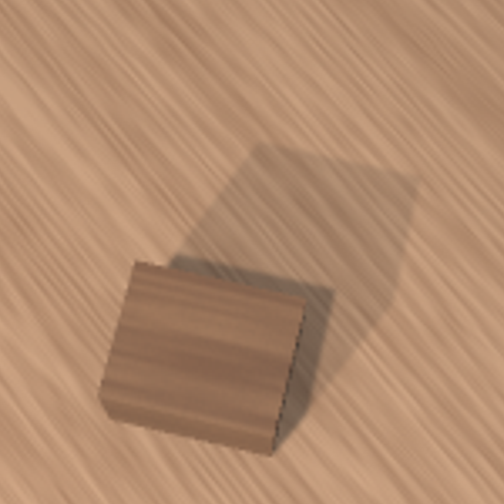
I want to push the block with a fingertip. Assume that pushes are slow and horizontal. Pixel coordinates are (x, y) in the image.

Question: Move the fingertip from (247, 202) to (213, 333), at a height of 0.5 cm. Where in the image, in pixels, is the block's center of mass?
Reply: (205, 361)

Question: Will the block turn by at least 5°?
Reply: No
